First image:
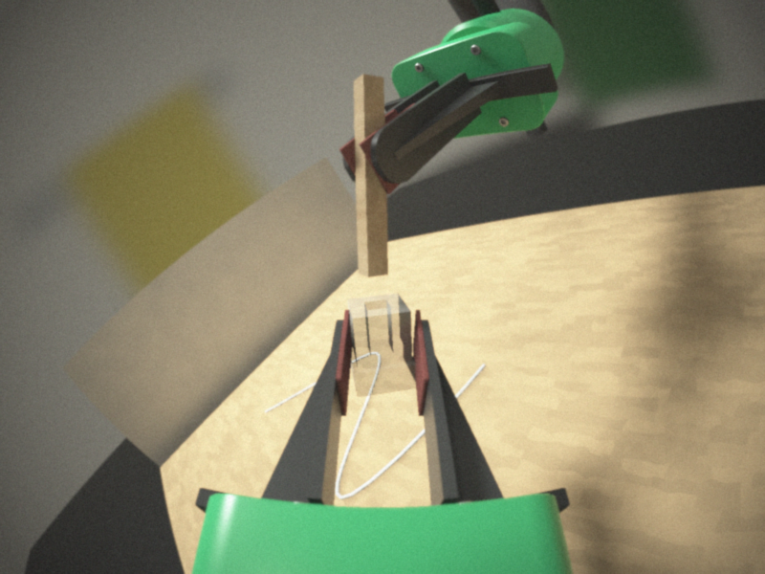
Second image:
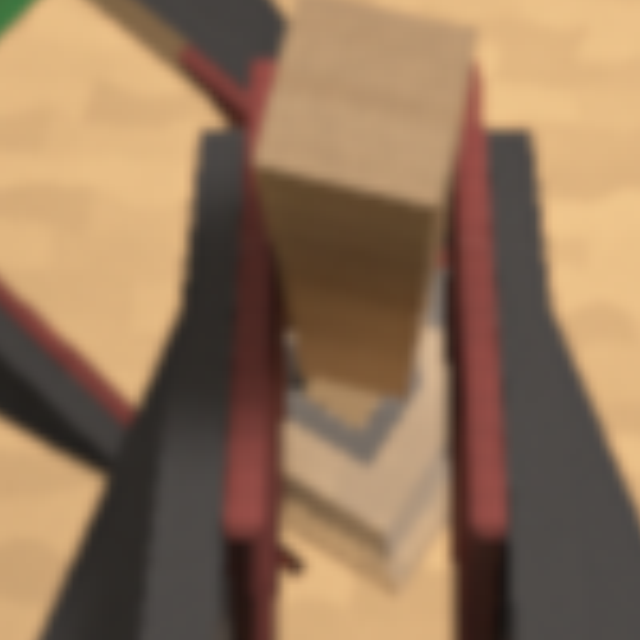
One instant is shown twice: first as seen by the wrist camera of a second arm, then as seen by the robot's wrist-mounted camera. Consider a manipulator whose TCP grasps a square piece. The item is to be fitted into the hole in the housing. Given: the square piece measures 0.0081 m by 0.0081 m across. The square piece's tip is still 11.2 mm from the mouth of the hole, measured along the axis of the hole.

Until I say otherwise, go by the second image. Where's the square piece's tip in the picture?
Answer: (366, 337)

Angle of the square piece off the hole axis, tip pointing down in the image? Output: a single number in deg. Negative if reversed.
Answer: -4.5

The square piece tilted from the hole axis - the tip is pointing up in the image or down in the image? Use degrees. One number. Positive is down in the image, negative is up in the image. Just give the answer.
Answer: -4.5

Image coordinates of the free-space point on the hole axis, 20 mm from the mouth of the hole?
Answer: (332, 298)

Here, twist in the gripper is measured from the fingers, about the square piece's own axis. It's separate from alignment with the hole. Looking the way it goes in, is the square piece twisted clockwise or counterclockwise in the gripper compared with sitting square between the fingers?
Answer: It's twisted clockwise in the gripper.

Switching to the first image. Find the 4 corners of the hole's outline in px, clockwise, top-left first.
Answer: (364, 302), (386, 299), (391, 307), (367, 310)

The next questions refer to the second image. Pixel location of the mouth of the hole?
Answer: (344, 357)

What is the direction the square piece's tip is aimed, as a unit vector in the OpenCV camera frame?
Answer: [0.02, 0.34, 0.94]

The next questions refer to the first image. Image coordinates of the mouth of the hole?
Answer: (377, 304)

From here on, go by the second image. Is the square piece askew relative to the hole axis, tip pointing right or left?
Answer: left

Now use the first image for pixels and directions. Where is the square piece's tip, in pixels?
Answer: (373, 274)

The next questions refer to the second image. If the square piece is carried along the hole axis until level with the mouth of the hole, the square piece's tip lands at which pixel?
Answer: (371, 367)

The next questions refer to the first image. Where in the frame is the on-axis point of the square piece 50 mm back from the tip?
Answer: (369, 137)

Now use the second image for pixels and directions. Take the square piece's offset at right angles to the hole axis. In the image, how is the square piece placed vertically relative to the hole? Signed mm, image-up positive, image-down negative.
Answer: -1 mm

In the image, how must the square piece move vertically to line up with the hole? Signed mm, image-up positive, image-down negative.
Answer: +1 mm

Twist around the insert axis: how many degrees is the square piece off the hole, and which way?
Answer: 18.7°, counterclockwise

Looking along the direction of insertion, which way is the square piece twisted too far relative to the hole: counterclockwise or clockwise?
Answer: counterclockwise

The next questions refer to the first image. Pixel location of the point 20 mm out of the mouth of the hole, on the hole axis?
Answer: (373, 252)

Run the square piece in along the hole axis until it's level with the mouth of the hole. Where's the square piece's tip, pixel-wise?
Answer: (375, 302)

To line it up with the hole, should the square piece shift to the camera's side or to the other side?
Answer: the camera's side
